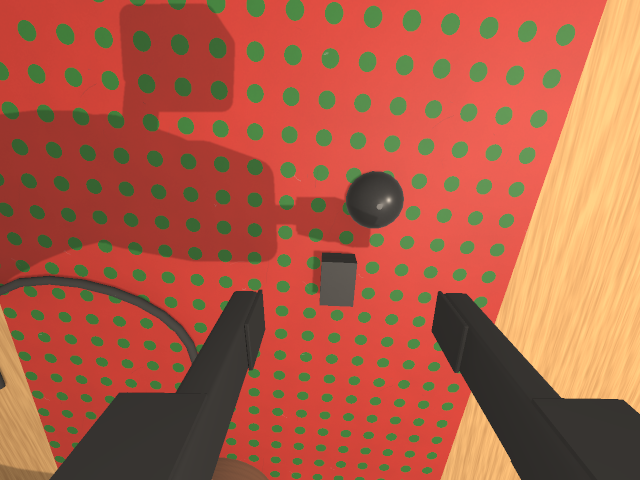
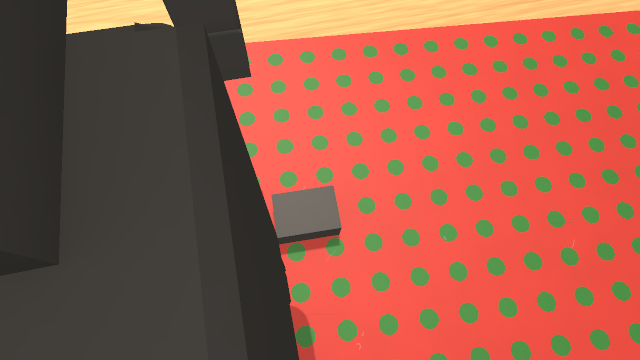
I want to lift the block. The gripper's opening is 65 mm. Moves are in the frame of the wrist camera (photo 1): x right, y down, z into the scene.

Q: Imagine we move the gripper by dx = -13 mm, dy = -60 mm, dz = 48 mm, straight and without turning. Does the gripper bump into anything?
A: Yes

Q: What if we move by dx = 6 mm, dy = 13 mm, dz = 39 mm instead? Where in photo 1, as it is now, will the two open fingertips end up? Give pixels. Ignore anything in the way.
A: [290, 315] and [415, 317]

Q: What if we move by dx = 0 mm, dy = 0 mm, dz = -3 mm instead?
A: [262, 311] and [437, 313]

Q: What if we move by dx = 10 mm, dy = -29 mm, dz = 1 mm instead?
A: [291, 234] and [459, 235]

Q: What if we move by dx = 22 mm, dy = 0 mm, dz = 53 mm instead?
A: [320, 287] and [434, 288]

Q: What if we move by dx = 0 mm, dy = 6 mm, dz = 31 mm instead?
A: [276, 307] and [408, 308]

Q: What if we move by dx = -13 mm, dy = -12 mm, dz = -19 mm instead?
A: [212, 285] and [418, 287]

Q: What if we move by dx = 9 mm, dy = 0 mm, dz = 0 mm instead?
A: [288, 309] and [458, 311]

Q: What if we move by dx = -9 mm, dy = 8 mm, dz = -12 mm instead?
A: [230, 342] and [421, 344]
